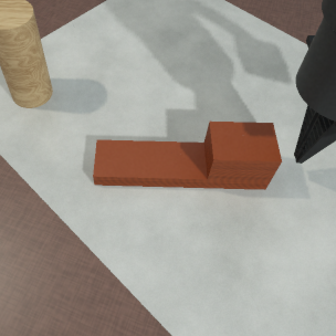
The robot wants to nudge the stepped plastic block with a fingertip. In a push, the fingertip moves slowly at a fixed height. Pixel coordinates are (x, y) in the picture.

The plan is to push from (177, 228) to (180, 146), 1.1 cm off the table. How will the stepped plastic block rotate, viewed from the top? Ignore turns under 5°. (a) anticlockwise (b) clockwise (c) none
b
